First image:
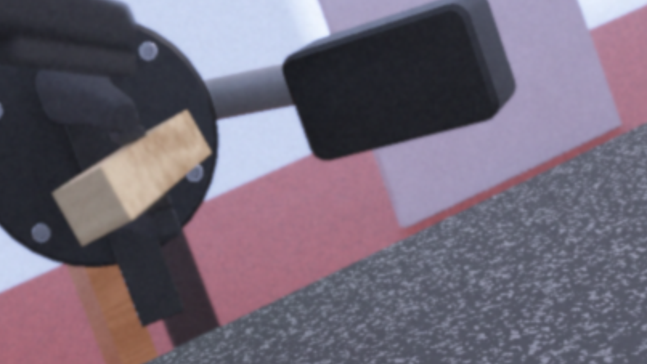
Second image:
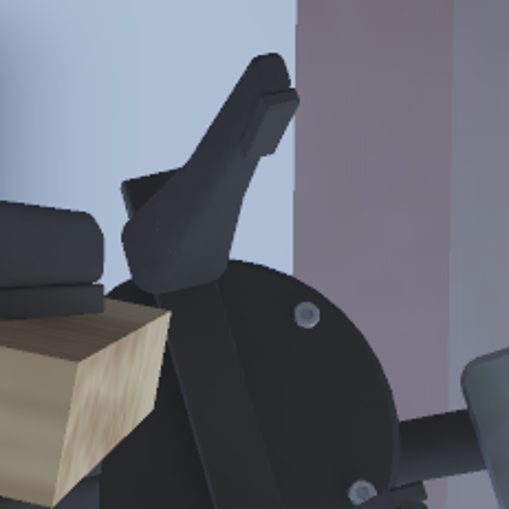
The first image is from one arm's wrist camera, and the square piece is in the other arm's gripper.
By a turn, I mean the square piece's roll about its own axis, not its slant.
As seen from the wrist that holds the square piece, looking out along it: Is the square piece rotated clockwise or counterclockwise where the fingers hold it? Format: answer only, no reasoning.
clockwise
